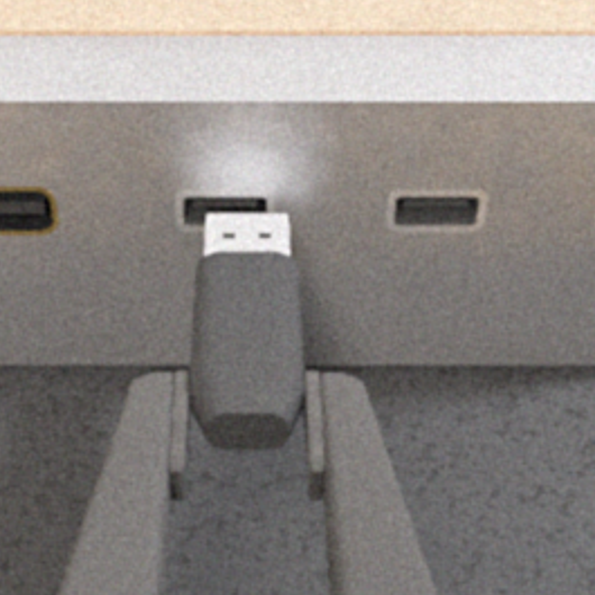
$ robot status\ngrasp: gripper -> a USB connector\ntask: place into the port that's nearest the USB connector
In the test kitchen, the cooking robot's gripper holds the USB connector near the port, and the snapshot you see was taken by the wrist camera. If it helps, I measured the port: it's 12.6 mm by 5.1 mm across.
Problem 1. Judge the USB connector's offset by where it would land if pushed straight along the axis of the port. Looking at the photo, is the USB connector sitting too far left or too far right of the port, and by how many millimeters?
Too far right, 3 mm
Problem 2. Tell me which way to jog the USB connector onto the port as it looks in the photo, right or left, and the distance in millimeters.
Left, 3 millimeters
